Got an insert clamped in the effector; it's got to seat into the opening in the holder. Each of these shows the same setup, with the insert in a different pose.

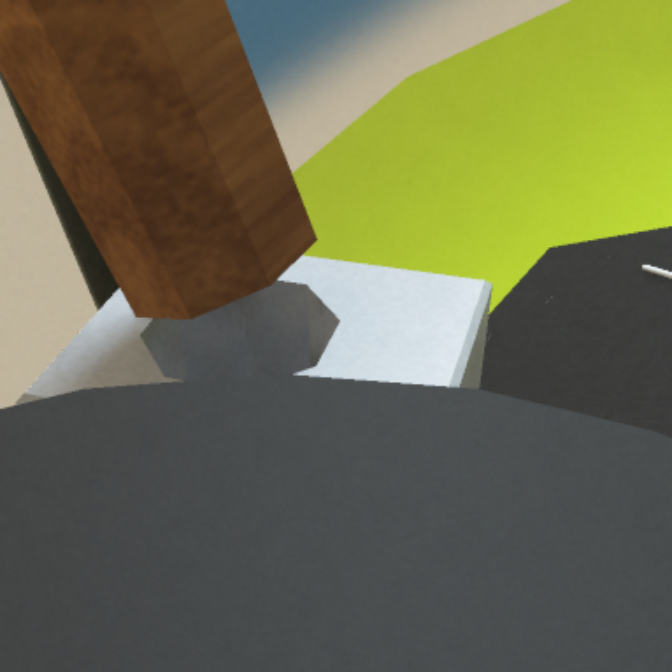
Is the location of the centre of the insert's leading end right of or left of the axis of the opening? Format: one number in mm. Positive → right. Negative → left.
-1.0
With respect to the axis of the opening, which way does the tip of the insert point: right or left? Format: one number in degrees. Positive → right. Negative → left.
+17
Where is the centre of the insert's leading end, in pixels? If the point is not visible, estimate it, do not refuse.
[222, 264]
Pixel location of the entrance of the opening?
[240, 327]
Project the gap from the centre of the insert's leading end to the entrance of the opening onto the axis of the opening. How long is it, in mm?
6.6 mm

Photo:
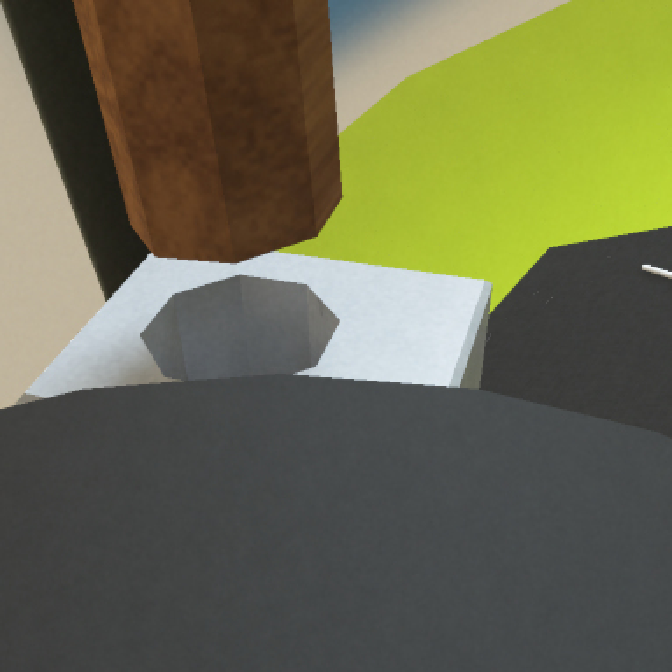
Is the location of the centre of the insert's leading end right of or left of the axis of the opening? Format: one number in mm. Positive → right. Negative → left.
+0.8
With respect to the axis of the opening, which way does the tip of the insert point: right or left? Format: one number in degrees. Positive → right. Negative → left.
+3
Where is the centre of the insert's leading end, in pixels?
[235, 210]
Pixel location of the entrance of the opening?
[240, 327]
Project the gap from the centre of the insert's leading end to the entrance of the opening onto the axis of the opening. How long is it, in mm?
11.9 mm

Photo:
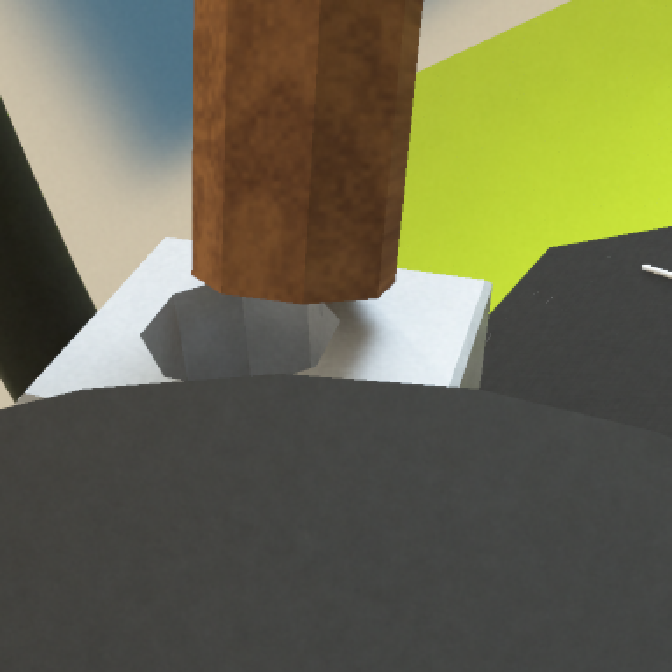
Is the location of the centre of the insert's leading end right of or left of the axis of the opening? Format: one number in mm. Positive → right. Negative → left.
+5.7
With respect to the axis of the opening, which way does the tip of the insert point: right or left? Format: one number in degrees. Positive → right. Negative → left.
-7
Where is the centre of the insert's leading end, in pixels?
[294, 279]
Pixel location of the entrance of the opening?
[240, 327]
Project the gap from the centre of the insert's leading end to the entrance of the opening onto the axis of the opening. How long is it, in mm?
4.8 mm

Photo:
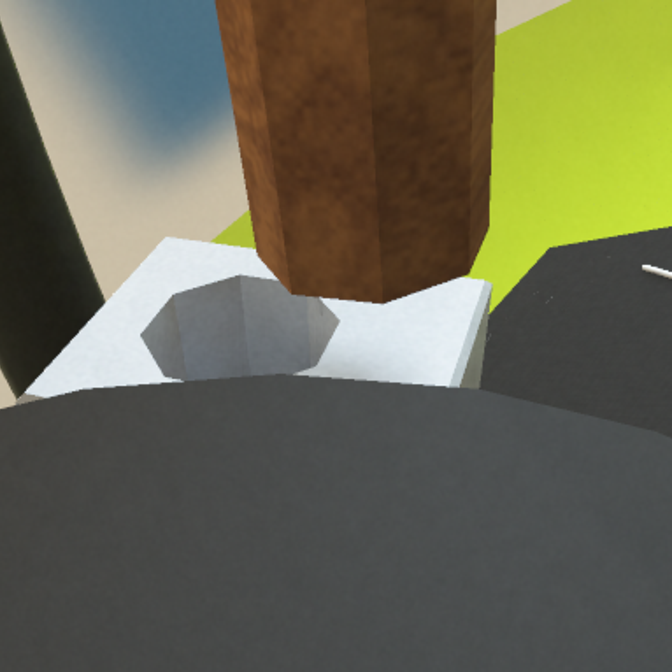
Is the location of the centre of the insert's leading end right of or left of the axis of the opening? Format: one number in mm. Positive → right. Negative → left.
+12.5
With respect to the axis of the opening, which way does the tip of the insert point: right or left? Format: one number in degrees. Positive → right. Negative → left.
+4
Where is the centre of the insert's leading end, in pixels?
[371, 242]
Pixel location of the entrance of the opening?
[240, 327]
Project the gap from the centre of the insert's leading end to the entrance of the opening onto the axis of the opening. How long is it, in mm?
11.9 mm

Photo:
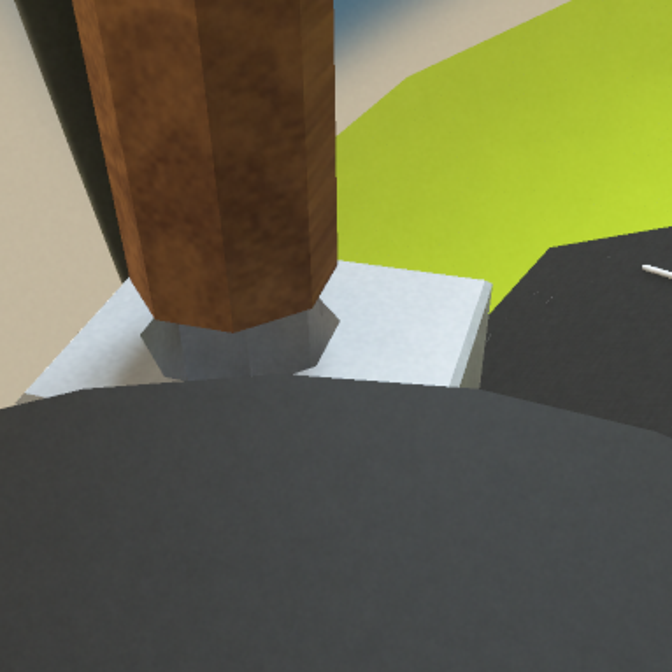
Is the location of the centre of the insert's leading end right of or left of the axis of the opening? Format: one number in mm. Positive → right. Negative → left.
0.0
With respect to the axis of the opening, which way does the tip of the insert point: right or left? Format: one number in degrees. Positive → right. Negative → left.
0
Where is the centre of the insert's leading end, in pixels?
[233, 272]
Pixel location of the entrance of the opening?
[240, 327]
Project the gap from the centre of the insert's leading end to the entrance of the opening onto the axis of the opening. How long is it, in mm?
6.4 mm

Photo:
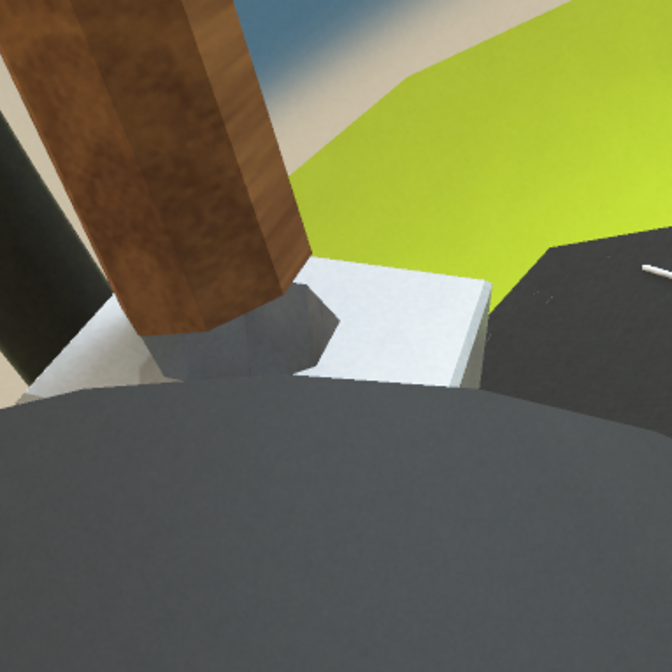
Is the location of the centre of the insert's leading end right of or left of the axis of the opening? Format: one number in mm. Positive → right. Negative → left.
-1.9
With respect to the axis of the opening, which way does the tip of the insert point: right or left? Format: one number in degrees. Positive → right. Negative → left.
+13
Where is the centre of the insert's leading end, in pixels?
[215, 281]
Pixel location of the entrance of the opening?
[240, 327]
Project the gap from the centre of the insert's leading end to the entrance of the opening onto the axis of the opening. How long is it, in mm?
4.8 mm

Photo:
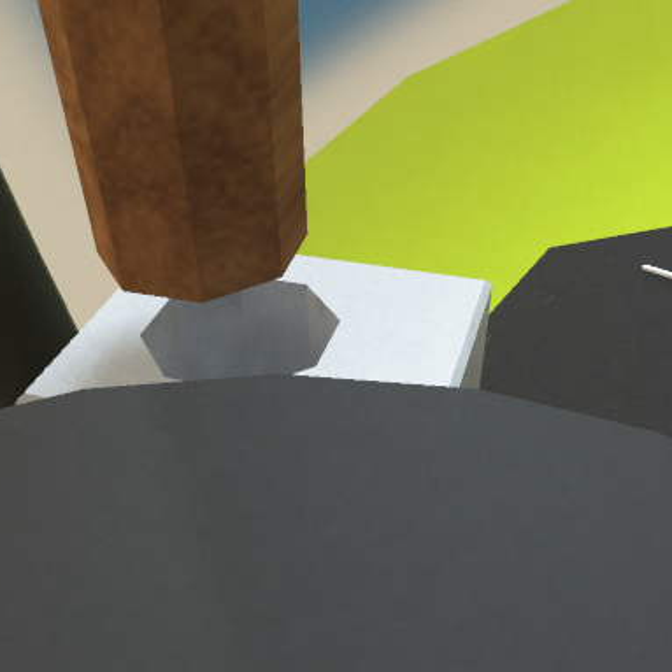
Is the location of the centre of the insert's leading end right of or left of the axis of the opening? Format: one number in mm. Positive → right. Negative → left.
-2.6
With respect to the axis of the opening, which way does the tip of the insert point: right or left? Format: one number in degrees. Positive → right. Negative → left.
0
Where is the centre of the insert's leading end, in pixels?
[202, 243]
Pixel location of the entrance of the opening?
[240, 327]
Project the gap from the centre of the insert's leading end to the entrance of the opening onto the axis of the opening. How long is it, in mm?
9.2 mm

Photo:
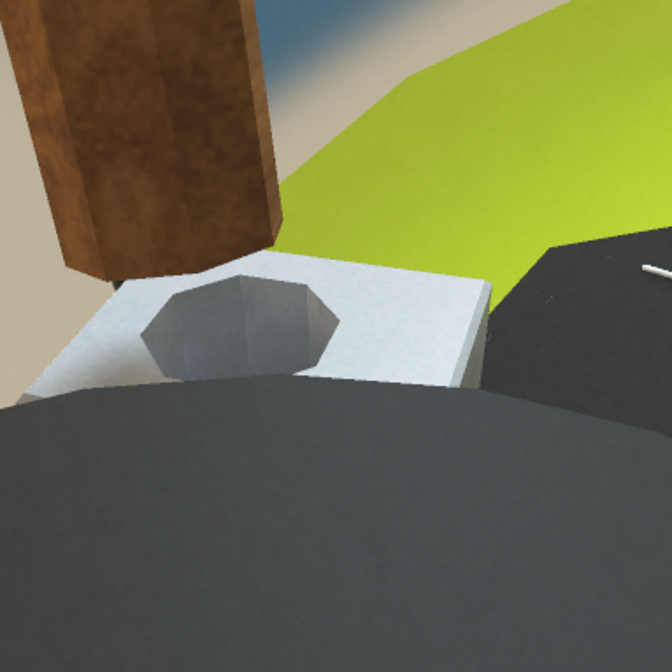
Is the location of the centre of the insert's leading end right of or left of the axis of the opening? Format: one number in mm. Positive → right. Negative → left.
-4.8
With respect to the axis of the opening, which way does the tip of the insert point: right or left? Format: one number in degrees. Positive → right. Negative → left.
+3
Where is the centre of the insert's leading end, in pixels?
[177, 242]
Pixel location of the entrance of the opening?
[240, 327]
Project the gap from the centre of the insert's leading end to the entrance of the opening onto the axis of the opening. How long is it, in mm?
11.5 mm
